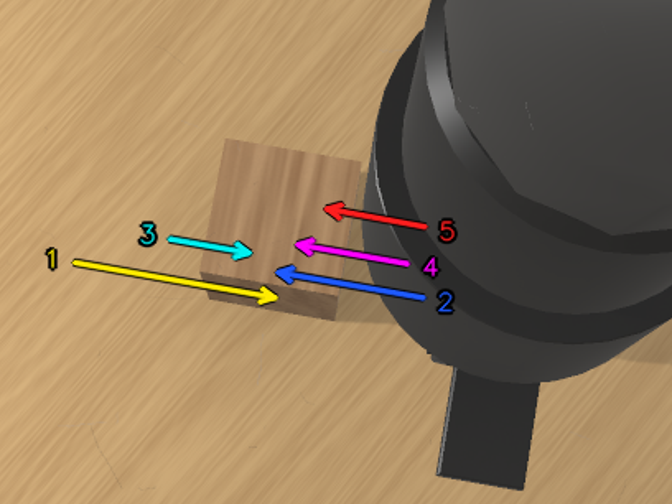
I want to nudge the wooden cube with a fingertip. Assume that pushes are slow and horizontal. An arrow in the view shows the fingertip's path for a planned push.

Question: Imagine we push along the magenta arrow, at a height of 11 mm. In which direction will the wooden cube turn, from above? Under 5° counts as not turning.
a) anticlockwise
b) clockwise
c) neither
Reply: c
